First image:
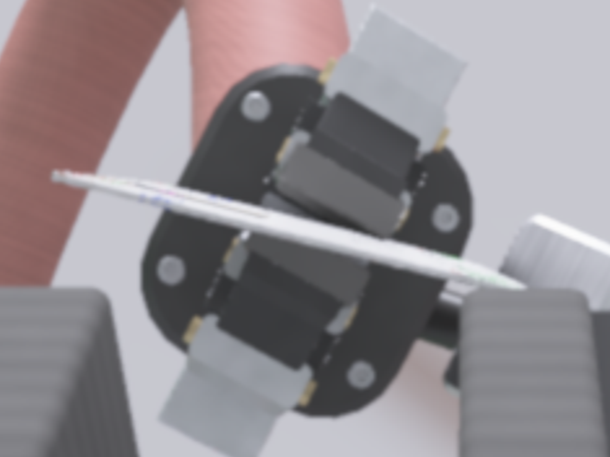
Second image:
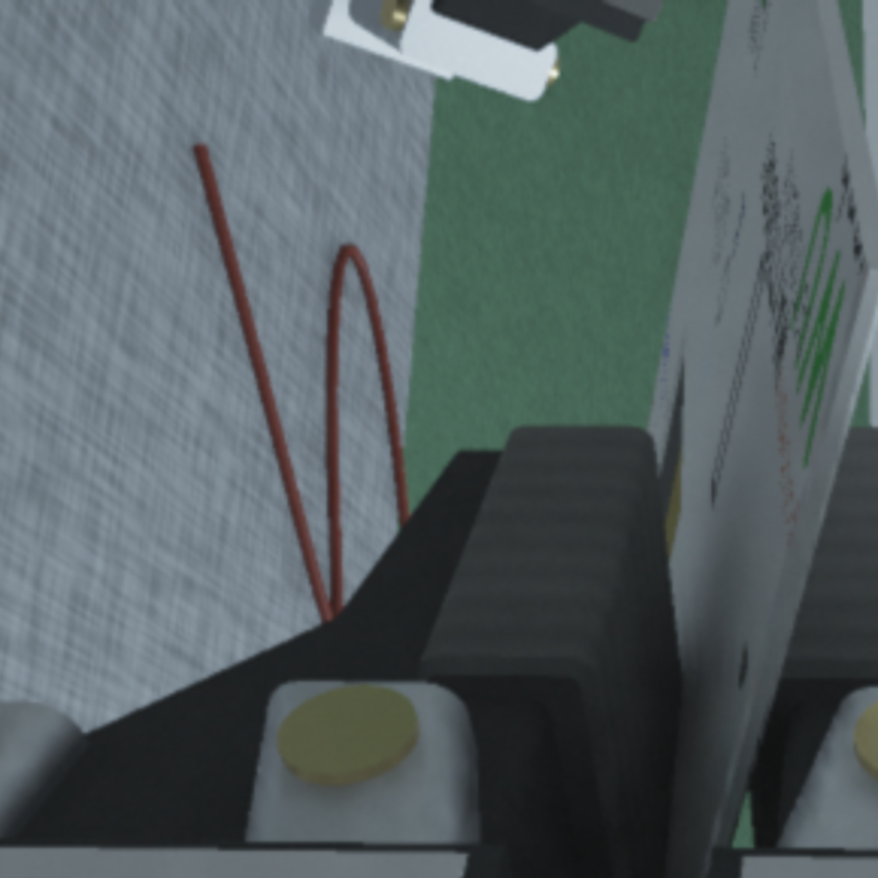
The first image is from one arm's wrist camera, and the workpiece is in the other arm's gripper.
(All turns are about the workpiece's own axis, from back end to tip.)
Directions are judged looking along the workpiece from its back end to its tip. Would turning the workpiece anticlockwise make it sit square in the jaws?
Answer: yes
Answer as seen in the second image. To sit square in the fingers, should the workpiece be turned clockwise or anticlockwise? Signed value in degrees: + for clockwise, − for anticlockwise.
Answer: -15
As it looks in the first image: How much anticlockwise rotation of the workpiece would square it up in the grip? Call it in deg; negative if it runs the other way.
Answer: -15
